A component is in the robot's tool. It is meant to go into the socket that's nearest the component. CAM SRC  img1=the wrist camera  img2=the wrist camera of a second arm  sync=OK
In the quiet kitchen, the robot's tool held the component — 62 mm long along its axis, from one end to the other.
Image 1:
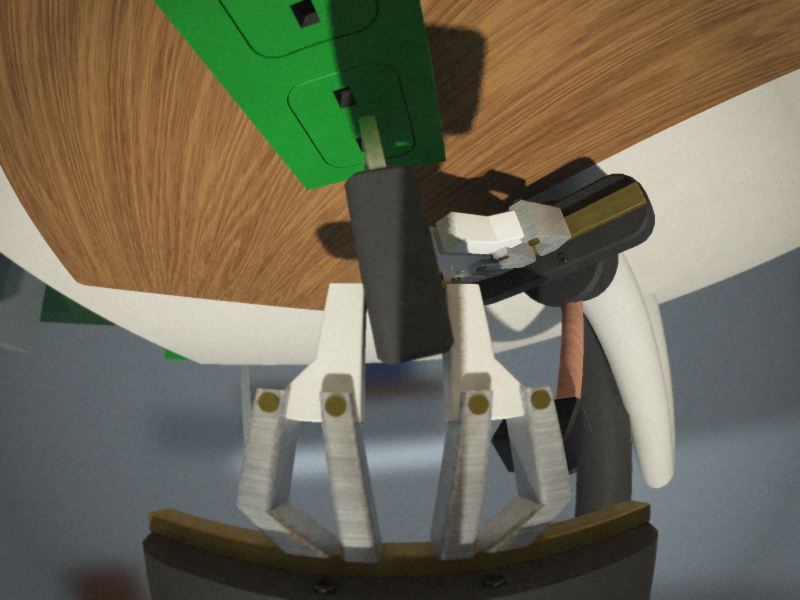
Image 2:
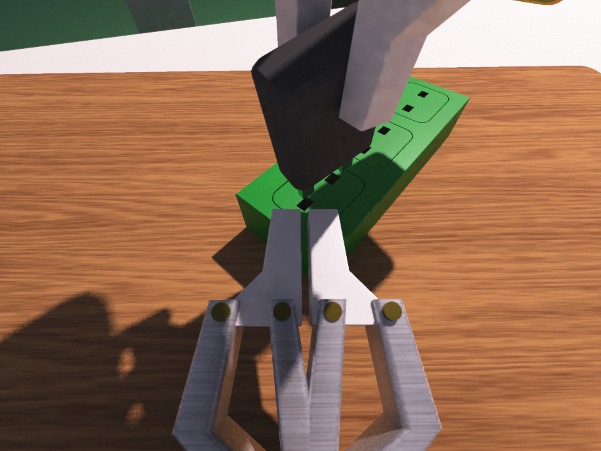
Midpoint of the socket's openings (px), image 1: [356, 122]
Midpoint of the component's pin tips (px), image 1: [367, 143]
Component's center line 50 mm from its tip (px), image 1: [401, 307]
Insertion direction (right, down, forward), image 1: [-0.08, -0.96, 0.27]
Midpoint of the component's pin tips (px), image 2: [325, 179]
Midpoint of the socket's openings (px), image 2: [319, 190]
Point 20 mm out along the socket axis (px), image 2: [321, 160]
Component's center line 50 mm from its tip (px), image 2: [325, 87]
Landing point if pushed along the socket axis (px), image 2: [323, 194]
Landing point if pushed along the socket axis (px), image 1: [366, 121]
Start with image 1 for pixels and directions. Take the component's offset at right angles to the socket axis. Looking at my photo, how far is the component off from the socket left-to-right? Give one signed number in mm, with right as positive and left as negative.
+3.4 mm
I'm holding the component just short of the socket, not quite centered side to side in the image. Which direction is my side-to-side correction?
Leftward.
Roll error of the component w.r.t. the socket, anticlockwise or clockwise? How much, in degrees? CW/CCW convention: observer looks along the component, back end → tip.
Clockwise, 13.6 degrees
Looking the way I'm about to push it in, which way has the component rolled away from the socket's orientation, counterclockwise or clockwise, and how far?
Clockwise, 13.6°.
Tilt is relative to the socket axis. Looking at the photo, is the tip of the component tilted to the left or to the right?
To the left.
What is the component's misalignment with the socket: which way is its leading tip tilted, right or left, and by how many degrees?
Left, 7.8 degrees
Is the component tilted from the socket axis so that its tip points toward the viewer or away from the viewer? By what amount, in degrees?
Toward, 10.9 degrees
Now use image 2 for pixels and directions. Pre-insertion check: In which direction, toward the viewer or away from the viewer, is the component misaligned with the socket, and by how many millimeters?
Toward the viewer, 2.4 mm
